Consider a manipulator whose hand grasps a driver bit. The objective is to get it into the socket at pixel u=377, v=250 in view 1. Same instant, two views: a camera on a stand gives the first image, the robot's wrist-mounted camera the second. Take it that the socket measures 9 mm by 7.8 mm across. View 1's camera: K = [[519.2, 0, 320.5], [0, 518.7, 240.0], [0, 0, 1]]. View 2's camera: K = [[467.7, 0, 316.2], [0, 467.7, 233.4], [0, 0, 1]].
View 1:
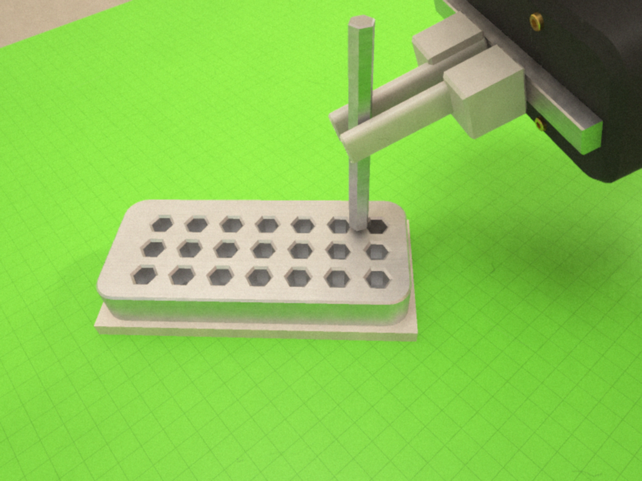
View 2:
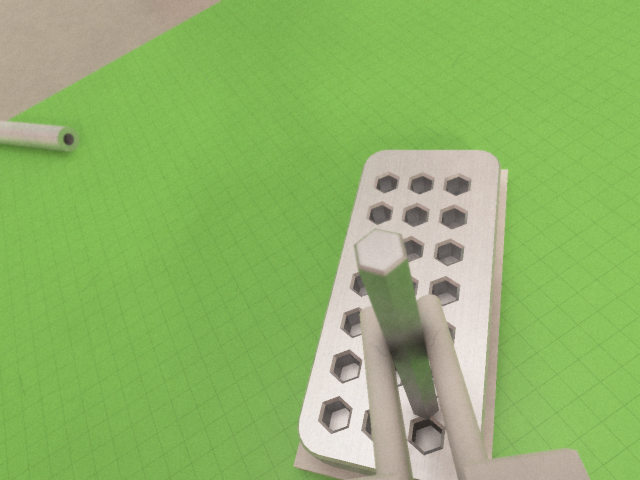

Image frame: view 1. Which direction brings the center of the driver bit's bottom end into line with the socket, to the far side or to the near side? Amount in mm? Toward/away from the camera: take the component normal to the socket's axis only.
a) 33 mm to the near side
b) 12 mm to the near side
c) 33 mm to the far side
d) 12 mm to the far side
b
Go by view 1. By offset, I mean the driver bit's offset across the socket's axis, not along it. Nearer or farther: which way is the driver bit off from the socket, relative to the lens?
Farther
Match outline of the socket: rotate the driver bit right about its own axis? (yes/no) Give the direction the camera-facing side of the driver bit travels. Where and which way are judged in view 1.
No
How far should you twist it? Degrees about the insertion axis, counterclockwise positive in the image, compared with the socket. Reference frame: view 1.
-20.0
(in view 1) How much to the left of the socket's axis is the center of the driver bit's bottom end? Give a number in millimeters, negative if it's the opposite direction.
8
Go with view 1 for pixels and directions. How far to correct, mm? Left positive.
-8 mm
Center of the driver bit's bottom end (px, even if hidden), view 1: [358, 224]
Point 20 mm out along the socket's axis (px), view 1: [379, 214]
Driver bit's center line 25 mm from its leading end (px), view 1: [359, 178]
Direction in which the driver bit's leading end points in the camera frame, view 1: [0.04, 0.66, 0.75]
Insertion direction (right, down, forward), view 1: [0.04, 0.66, 0.75]
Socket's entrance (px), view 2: [379, 424]
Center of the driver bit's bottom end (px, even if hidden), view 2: [424, 405]
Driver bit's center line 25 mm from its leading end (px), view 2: [417, 378]
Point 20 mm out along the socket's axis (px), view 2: [367, 406]
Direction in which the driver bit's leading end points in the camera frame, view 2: [0.26, 0.55, 0.79]
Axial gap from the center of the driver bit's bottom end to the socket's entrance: 2 mm
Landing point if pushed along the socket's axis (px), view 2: [425, 406]
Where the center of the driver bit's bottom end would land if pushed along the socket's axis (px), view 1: [358, 227]
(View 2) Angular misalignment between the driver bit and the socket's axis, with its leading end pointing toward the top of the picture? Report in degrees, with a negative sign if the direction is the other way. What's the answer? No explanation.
0.0
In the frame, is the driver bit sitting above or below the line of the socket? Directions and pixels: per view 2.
Above
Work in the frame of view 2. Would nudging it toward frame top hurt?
Yes
